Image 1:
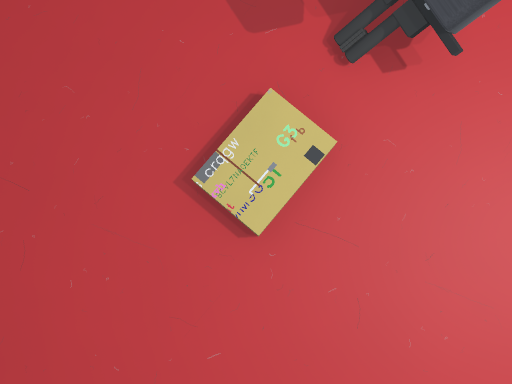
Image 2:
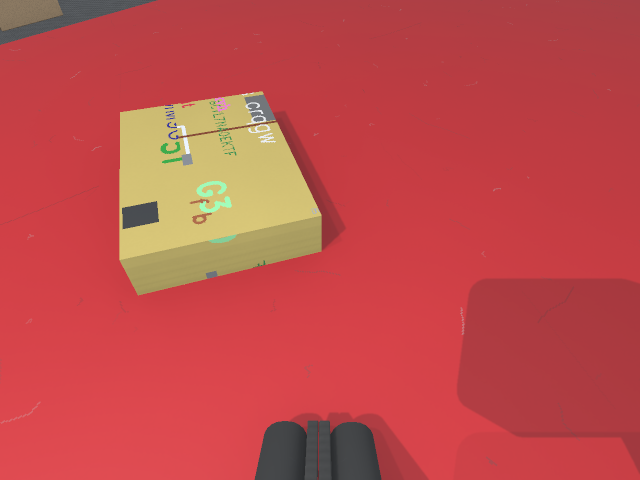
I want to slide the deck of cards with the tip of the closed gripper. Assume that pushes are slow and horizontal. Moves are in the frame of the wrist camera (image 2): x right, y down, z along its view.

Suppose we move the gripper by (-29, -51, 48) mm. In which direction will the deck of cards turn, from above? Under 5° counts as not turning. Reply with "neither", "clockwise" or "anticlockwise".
neither
